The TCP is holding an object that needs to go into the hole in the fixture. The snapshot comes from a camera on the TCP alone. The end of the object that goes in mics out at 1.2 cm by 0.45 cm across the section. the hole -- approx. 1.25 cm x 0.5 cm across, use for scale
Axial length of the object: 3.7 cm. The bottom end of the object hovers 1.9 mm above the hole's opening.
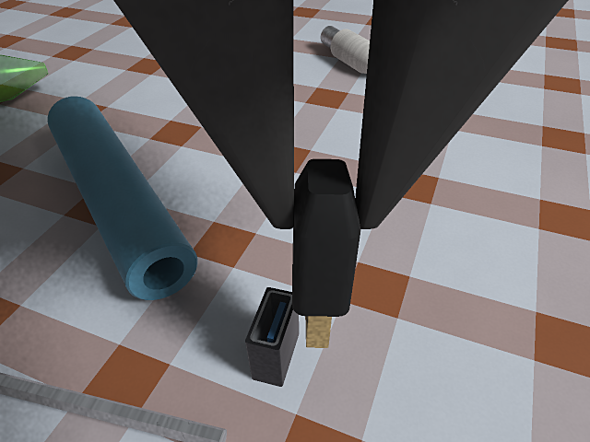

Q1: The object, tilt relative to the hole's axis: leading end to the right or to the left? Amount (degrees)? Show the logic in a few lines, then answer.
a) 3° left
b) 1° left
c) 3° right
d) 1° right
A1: Leading end at [316, 324]
30 mm back along its center line: [325, 209]
If it were straight, that would be at [317, 219]
The difference has a component of 8.7 px to the right
At about 6.05 px/mm, that's 8.7 / 6.05 = 1.4 mm
Its upper end leans asin(1.4 / 30) = 3° that way, so its leading end points to the left
Answer: a
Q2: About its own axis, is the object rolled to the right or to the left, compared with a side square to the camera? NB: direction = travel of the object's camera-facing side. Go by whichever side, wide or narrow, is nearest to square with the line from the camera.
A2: right
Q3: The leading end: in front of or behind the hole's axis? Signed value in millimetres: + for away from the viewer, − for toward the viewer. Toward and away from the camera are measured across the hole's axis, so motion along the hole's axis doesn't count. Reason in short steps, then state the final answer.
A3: Leading end at [316, 324], hole at [272, 316]
Gap along the axis ≈ 1.9 mm
Pushed straight in, it lands at [316, 329]
Its miss has a component of 14.8 px toward the viewer
Scale that way ≈ 3.97 px/mm
Offset = 14.8 / 3.97 = 3.7 mm
Answer: -3.7
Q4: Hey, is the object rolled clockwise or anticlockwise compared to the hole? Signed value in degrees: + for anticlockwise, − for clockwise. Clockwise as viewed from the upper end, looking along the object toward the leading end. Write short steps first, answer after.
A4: Across its leading end, its midline runs from [305, 324] to [327, 324]
Matched to the hole, that would run from [305, 322] to [326, 326]
So it's rolled about 16° anticlockwise
Answer: 16
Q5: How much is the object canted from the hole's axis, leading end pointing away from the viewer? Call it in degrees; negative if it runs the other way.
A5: -5
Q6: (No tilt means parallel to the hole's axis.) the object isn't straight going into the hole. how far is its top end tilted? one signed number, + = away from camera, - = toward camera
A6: +5°
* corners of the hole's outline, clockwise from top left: [270, 292], [291, 296], [275, 343], [252, 338]
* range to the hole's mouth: 10.2 cm
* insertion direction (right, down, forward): [0.02, 0.73, 0.69]
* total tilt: 6°
